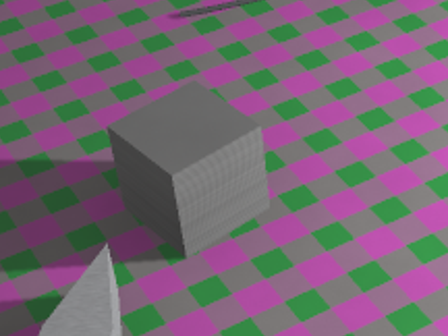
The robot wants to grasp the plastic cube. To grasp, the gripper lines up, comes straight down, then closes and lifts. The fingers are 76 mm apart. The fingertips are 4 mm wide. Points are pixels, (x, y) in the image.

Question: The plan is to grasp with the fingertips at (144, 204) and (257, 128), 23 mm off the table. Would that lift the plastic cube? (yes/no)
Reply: yes
